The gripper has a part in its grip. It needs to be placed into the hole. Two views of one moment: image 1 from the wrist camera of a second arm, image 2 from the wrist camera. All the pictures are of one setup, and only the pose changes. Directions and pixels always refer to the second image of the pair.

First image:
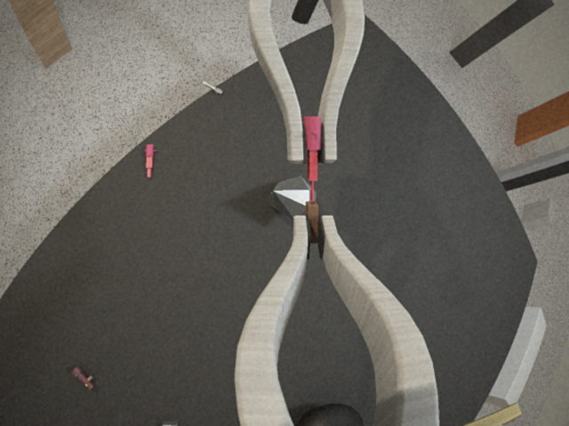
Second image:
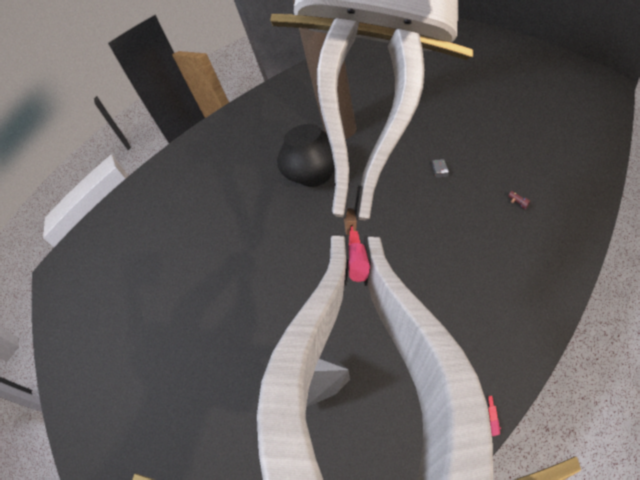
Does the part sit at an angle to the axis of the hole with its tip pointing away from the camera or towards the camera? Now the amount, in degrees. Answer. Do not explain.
0.0°
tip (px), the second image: (351, 229)

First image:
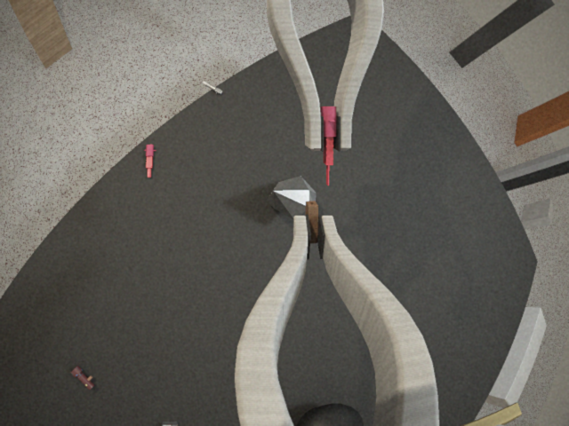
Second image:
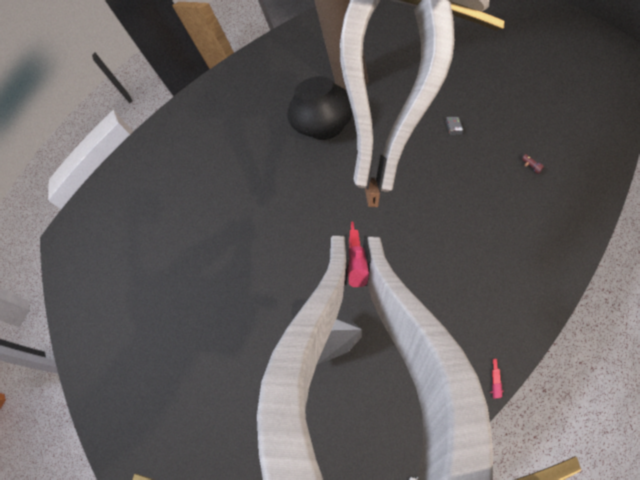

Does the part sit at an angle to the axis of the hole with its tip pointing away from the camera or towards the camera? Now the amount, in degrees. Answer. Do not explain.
1.6° away
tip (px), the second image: (352, 224)

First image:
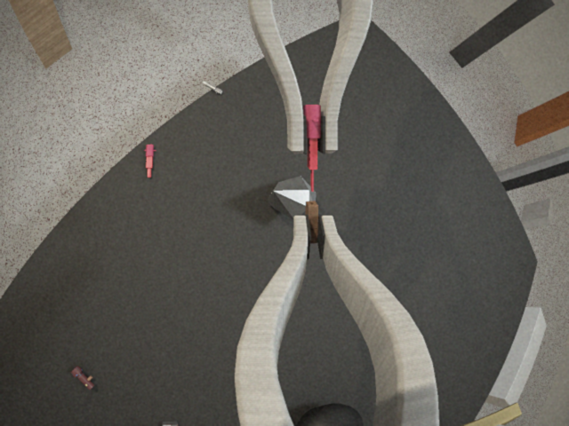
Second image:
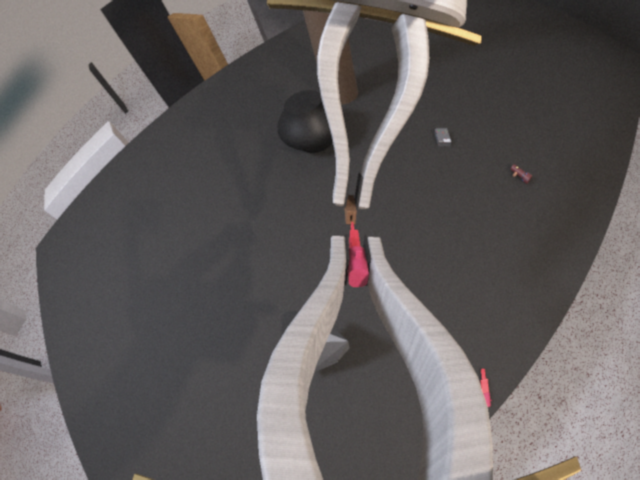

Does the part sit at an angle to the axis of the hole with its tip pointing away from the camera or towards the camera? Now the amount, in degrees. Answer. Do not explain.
0.0°
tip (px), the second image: (352, 224)

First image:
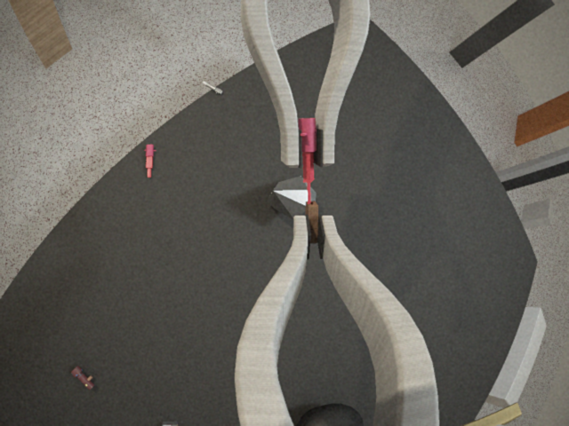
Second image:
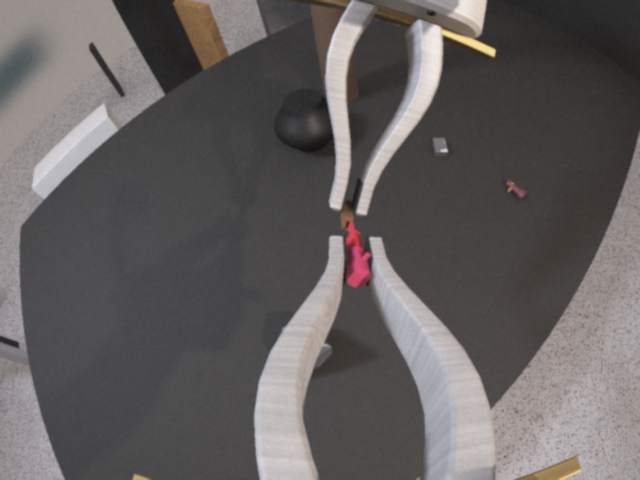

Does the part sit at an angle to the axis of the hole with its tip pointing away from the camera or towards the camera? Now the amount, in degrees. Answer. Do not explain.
0.5° towards
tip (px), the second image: (350, 224)

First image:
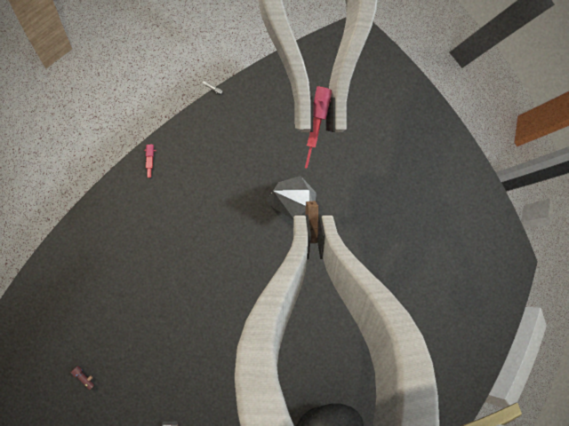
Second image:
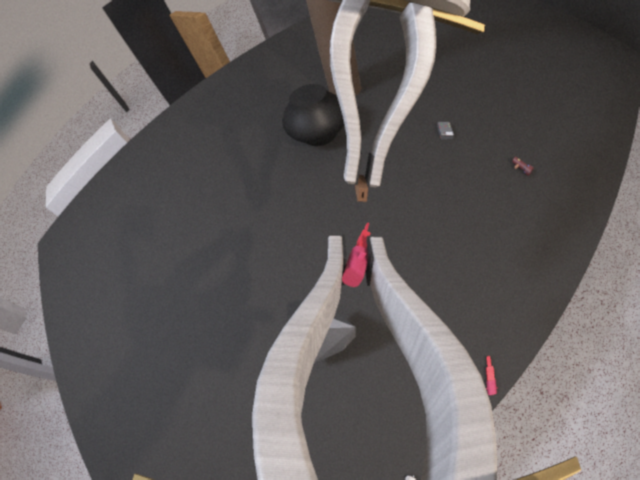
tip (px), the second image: (367, 225)

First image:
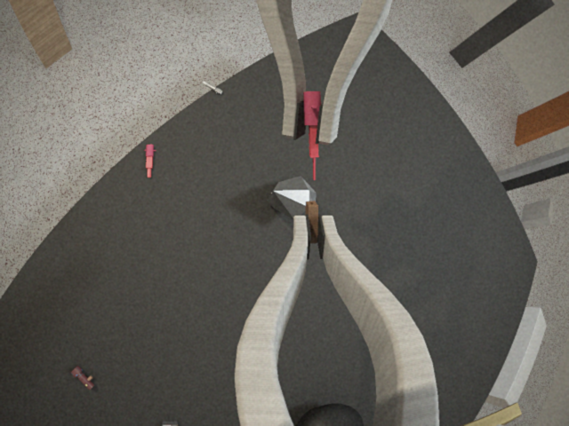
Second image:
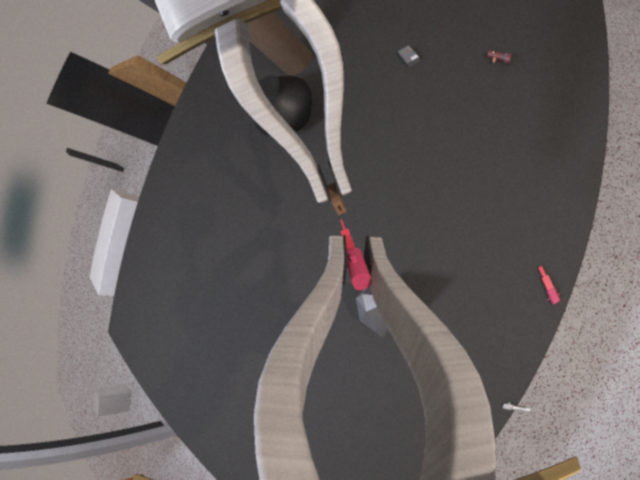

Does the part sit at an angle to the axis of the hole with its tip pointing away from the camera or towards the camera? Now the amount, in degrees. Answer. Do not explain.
1.8° away
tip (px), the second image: (341, 221)
